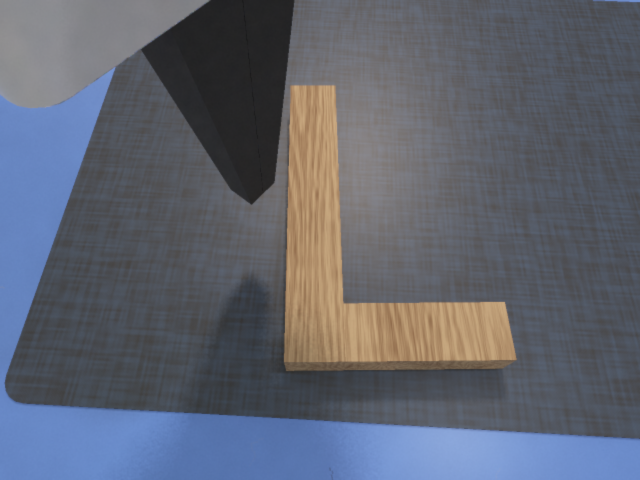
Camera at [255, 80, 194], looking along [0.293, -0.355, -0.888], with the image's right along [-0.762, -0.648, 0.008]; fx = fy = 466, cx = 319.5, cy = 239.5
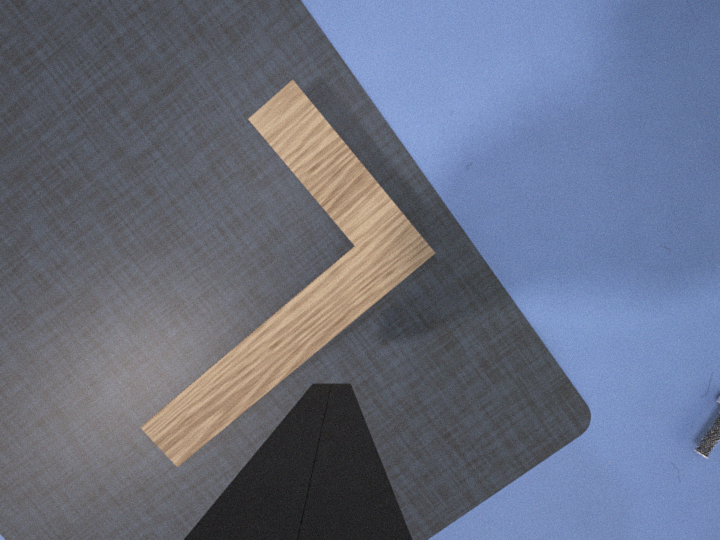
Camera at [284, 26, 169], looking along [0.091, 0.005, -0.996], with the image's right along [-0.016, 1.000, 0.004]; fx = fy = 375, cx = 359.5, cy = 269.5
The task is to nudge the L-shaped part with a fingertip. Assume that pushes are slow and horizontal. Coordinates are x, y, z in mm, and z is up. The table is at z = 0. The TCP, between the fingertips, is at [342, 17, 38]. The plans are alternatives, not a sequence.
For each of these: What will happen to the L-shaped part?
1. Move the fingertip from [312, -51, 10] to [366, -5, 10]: It slides, and turns counterclockwise by about 30° (seen from above).
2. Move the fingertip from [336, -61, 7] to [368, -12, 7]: It slides, and turns counterclockwise by about 25° (seen from above).
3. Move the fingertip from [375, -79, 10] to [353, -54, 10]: It slides along with almost no turn.
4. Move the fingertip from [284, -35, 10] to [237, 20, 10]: It slides, and turns clockwise by about 20° (seen from above).
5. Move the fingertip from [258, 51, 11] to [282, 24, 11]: It slides along with almost no turn.
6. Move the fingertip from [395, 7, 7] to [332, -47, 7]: It slides, and turns clockwise by about 25° (seen from above).
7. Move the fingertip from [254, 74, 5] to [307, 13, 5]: It slides, and turns clockwise by about 10° (seen from above).
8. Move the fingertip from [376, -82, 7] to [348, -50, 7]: It slides along with almost no turn.
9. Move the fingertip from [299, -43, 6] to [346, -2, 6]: It slides, and turns counterclockwise by about 25° (seen from above).
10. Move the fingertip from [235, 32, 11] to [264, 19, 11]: It slides along with almost no turn.
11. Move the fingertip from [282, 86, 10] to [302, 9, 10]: It slides along with almost no turn.
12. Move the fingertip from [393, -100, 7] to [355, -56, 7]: It slides along with almost no turn.
